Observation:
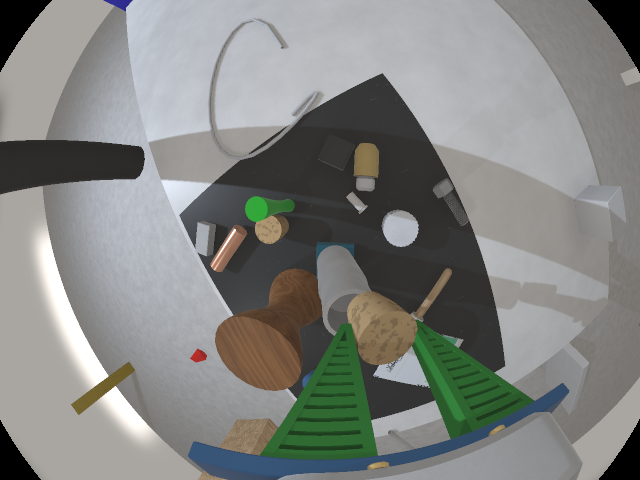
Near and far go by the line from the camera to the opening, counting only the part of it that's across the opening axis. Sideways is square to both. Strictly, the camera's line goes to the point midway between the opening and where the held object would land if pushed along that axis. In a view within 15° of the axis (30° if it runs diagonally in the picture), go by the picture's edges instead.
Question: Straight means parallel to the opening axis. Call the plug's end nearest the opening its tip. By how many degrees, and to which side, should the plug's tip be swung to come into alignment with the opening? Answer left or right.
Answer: 7 degrees, right

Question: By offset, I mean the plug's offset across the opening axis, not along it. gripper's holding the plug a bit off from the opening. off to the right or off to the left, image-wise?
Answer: to the right

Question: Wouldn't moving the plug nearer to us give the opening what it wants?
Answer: No

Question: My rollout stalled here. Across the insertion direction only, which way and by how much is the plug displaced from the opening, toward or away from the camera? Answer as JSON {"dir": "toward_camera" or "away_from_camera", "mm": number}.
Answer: {"dir": "toward_camera", "mm": 2.4}
